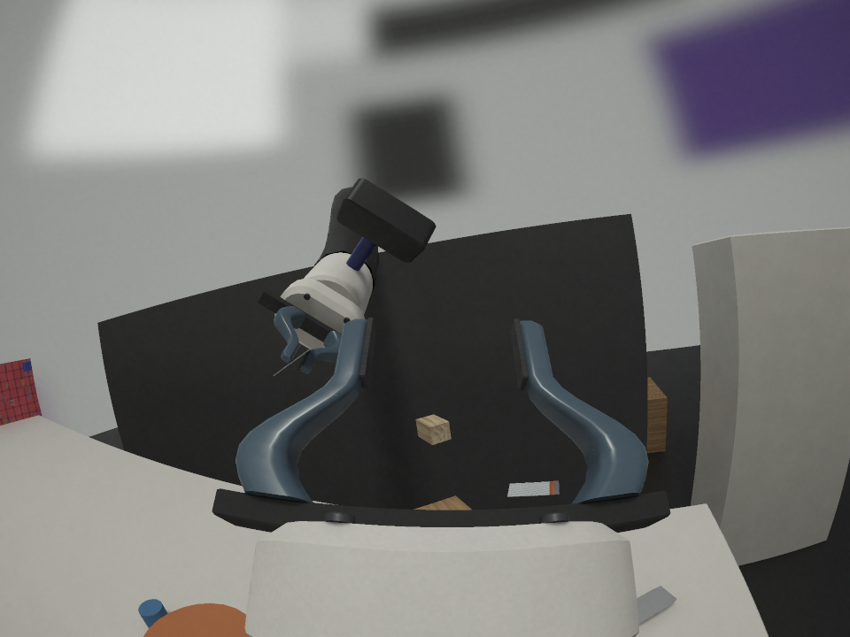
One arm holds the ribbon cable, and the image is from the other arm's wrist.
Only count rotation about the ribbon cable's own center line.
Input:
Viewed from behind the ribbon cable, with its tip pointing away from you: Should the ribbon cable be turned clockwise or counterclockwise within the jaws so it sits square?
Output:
Clockwise

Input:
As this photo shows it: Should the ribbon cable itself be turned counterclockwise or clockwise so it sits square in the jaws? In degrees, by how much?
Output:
24.5° counterclockwise

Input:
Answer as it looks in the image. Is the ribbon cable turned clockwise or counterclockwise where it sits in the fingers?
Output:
Clockwise
